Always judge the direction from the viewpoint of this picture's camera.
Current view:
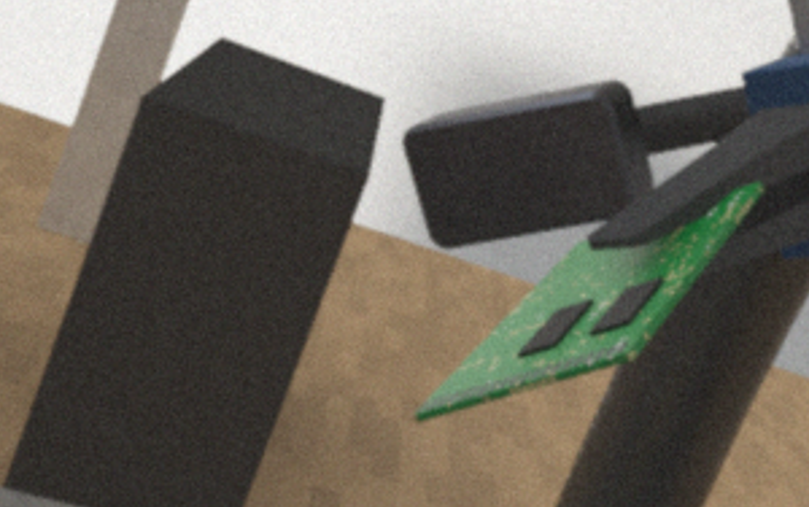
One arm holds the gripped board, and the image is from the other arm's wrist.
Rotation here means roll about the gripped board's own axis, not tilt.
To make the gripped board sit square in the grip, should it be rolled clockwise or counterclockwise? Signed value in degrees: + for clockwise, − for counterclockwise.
10
